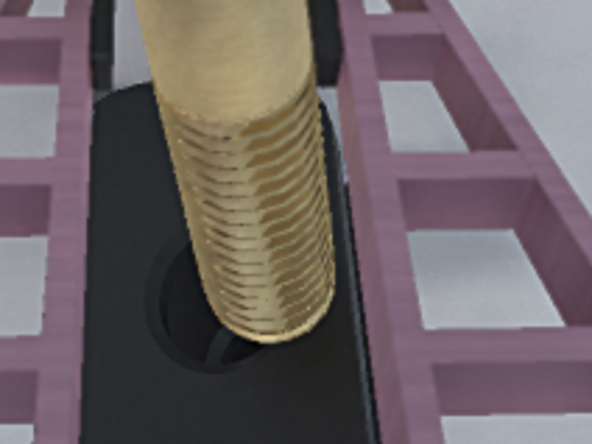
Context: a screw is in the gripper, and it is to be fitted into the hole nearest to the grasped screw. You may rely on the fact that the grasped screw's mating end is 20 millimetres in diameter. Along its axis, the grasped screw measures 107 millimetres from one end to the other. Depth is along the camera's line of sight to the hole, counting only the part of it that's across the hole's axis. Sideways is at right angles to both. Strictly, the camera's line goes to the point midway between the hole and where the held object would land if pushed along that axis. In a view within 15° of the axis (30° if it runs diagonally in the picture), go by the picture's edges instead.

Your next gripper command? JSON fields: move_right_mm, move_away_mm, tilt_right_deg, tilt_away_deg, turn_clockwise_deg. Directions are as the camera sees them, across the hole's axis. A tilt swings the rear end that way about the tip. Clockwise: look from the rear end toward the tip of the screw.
{"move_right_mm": -7.3, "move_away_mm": 8.8, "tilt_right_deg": -9, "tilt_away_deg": 1, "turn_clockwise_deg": 0}

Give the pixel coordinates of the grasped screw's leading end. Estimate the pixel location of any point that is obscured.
(269, 278)

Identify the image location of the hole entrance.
(220, 288)

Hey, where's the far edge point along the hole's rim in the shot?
(189, 235)

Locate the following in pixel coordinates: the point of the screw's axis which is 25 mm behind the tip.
(254, 187)

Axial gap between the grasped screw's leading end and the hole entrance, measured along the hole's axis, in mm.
11.2 mm

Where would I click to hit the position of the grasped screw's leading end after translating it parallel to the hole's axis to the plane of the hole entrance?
(286, 309)

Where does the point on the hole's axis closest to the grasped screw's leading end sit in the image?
(201, 258)
